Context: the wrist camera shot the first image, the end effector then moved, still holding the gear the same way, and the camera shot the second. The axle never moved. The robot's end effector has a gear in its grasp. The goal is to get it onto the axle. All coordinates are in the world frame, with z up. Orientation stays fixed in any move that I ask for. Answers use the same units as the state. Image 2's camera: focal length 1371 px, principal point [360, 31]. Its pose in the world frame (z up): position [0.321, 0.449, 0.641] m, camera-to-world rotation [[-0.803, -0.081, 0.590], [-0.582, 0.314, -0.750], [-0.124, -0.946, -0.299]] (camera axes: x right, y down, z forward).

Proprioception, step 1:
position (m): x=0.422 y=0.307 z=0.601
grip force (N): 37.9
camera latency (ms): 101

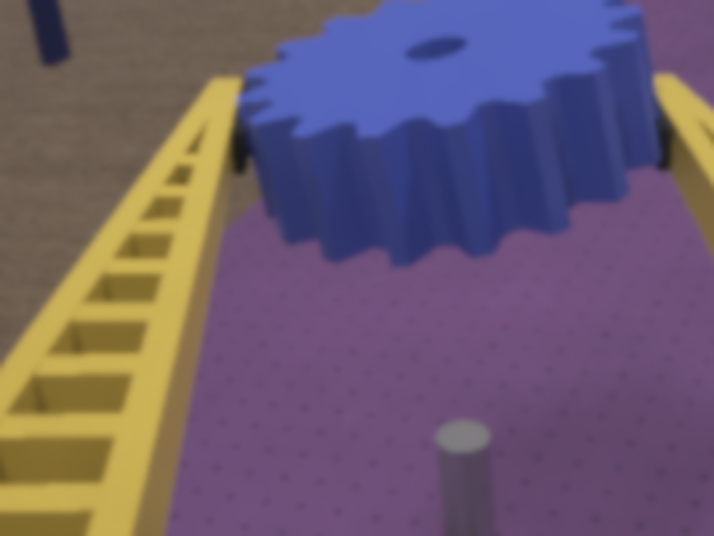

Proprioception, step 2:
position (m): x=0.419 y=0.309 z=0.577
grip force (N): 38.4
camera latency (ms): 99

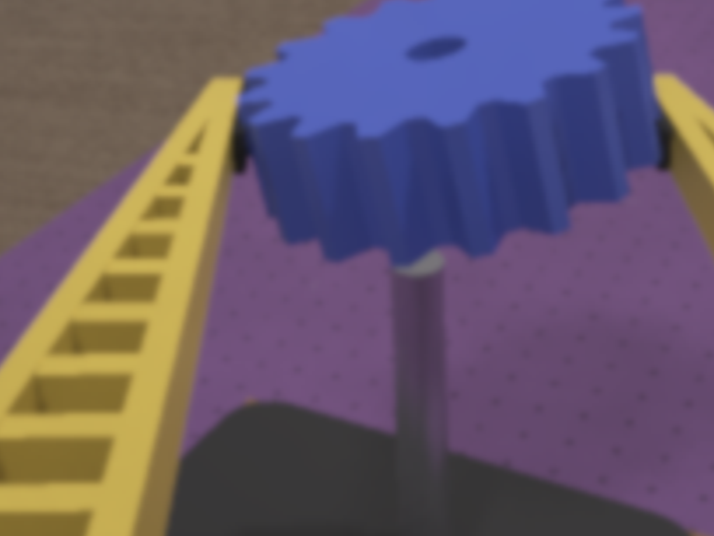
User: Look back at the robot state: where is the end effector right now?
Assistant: x=0.419 y=0.309 z=0.577
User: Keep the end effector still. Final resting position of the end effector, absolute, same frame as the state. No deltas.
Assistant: x=0.419 y=0.309 z=0.577
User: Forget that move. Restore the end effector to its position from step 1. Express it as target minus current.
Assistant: x=0.003 y=-0.002 z=0.024
